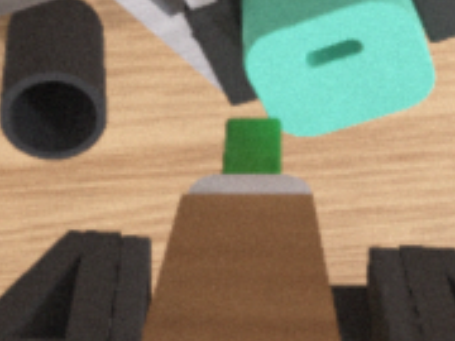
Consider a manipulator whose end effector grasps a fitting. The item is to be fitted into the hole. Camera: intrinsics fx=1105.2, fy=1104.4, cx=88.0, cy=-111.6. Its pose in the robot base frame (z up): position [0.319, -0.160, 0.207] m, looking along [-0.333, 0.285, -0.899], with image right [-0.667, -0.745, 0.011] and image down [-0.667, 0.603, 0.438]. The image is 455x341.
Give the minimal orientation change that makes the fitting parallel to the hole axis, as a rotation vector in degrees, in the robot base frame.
[-5, -11, 1]
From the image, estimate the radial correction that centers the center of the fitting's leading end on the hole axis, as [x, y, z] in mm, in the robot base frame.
[-4.5, -8.6, 1.1]
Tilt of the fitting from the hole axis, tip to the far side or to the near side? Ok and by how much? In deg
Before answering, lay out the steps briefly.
If it were straight, the fitting would be seen about 40° from end-on
It's seen about 28° from end-on
Its tail end leans 40 - 28 = 12° to the near side, so its tip points to the far side
So: far side, 12°
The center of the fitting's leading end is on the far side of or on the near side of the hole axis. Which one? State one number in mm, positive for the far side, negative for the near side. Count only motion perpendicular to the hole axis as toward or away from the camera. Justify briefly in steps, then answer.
Tip at [253, 122], hole at [332, 53]
Gap along the axis ≈ 10.5 mm
Pushed straight in, it lands at [250, 65]
Its miss has a component of 6.1 px to the far side
Scale that way ≈ 6.82 px/mm
Offset = 6.1 / 6.82 = 0.9 mm
So: 0.9
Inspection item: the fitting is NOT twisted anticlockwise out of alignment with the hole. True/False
True
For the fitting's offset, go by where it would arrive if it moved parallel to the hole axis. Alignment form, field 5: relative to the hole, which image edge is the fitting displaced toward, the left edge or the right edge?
Left edge
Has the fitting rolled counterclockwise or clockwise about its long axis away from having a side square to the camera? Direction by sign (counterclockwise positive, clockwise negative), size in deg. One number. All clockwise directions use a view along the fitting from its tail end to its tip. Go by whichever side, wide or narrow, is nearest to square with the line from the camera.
4
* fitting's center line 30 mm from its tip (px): [248, 289]
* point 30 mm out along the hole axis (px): [362, 243]
